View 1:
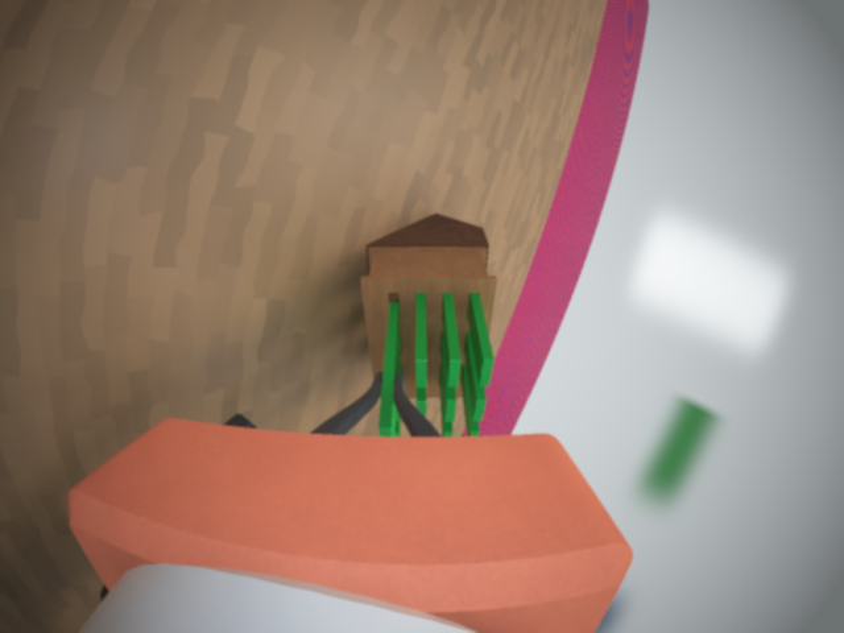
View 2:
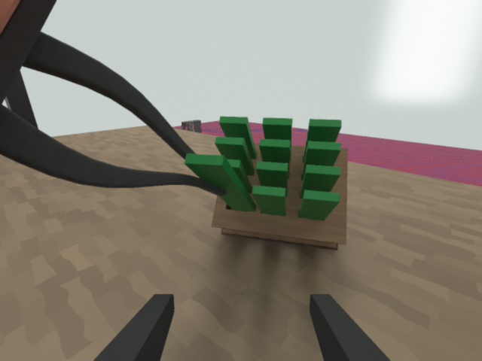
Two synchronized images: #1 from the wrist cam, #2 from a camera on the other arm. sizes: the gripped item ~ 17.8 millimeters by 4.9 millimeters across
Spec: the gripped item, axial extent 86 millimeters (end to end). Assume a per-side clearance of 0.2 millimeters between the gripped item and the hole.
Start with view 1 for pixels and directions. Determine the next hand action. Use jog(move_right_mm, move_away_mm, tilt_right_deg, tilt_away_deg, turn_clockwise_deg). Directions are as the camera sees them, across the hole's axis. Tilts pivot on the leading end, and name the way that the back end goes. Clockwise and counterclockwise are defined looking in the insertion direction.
jog(-0.7, -5.6, 0, 3, 0)
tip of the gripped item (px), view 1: (394, 315)
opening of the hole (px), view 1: (394, 306)
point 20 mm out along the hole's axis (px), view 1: (392, 329)
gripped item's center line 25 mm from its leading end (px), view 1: (392, 343)
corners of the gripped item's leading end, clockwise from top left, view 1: (389, 302), (398, 302), (399, 328), (391, 328)
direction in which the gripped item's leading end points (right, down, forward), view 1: [-0.02, -0.57, 0.82]
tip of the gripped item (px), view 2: (244, 207)
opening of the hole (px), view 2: (237, 207)
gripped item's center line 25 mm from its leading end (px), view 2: (236, 198)
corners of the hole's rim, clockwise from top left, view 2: (226, 202), (249, 205), (248, 211), (225, 209)
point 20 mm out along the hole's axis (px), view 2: (232, 200)
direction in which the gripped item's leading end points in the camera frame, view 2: [0.22, 0.34, 0.91]
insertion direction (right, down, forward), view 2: [0.17, 0.33, 0.93]
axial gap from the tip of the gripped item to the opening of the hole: 0.6 mm
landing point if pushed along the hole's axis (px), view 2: (244, 207)
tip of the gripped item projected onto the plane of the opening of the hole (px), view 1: (394, 314)
